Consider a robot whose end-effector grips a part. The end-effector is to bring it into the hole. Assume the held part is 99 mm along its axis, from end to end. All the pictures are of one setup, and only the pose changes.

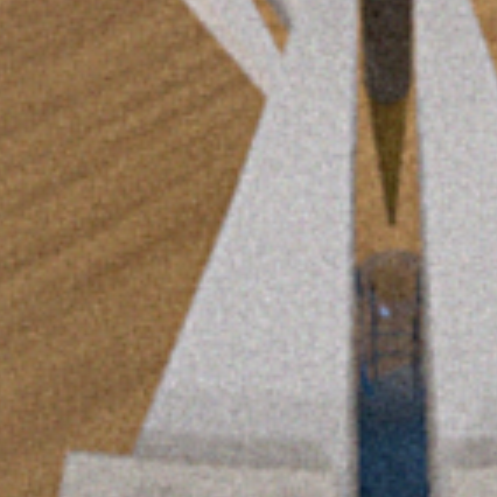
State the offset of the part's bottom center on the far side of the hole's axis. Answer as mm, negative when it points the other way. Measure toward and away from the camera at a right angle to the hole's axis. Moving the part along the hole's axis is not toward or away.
8
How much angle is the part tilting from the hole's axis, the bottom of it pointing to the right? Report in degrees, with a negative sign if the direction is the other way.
0
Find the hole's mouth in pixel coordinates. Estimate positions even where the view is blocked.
[394, 280]

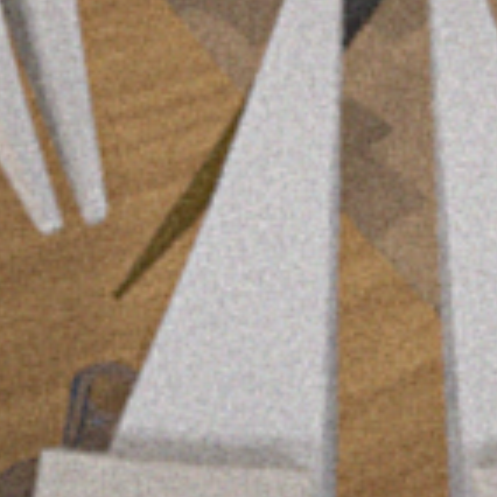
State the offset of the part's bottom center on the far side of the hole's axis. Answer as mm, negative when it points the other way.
0
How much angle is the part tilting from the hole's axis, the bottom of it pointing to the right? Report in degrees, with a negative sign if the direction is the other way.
-18
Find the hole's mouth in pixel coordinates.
[112, 392]

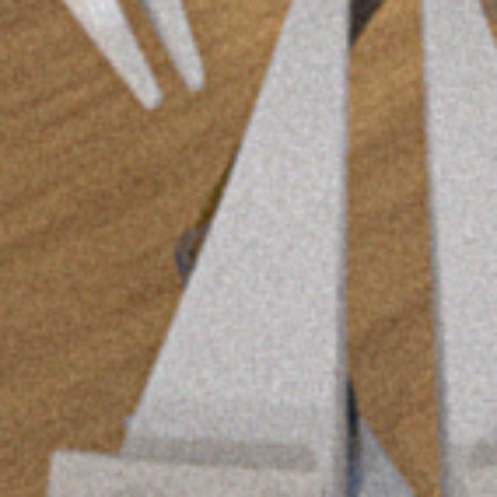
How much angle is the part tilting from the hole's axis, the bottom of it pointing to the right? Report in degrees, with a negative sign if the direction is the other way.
-24
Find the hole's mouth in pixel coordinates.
[214, 251]

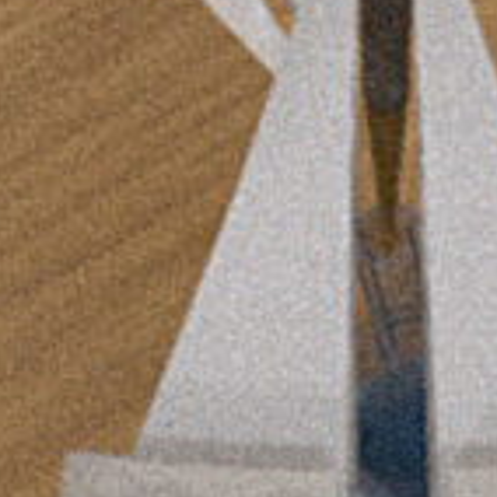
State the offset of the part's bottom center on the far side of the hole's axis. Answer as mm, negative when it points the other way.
-4
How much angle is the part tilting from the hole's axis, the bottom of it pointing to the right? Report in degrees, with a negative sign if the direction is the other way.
-6
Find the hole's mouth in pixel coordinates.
[387, 233]

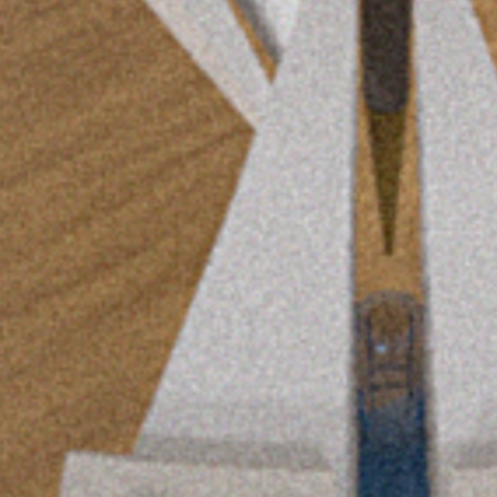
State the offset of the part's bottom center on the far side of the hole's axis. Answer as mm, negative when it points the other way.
0
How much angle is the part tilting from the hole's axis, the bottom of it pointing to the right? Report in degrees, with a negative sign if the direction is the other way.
0
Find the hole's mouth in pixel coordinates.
[389, 318]

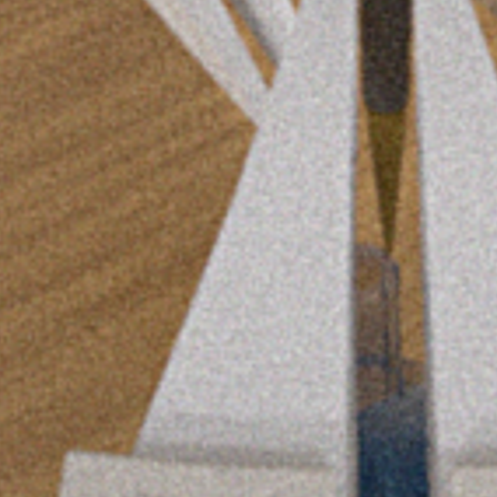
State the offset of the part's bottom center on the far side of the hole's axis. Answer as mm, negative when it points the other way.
-2
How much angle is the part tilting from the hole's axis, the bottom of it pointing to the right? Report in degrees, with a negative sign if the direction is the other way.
-1
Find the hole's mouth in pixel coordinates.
[360, 271]
